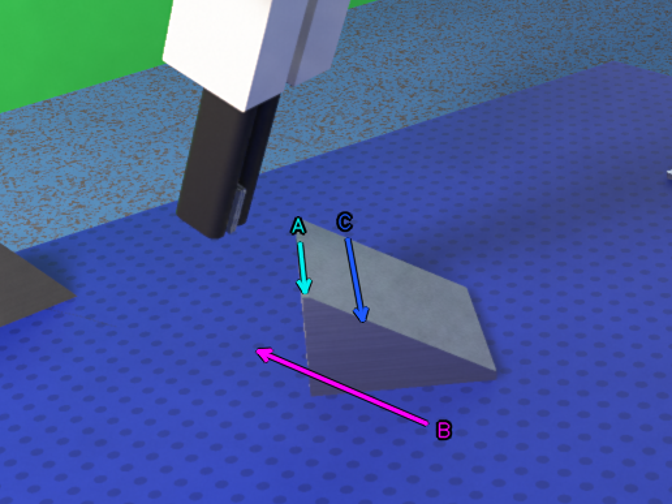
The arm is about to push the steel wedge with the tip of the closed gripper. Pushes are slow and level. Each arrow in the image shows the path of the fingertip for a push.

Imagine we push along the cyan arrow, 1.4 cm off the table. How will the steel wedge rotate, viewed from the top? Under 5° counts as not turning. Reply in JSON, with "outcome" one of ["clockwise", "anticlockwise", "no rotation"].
{"outcome": "anticlockwise"}
